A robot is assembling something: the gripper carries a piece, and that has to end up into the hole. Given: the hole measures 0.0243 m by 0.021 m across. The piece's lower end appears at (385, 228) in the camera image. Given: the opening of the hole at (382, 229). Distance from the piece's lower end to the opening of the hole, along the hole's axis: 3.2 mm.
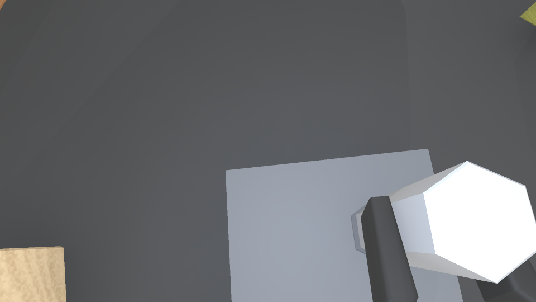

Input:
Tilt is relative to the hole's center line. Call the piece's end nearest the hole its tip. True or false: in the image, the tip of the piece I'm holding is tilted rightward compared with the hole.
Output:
False

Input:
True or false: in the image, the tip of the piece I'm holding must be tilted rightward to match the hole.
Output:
True

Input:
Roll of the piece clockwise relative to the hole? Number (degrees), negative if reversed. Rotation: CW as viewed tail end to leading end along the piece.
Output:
+1

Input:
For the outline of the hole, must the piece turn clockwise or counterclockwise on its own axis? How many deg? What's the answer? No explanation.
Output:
Counterclockwise, 1 degree

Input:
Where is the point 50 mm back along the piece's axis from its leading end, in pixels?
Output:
(460, 221)

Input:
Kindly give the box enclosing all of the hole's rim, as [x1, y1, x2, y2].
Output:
[352, 199, 413, 262]

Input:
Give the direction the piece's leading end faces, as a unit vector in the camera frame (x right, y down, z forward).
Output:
[0.04, 0.27, 0.96]

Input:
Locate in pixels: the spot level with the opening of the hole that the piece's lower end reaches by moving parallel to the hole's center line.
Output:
(383, 229)

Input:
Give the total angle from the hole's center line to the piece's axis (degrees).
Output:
5 degrees
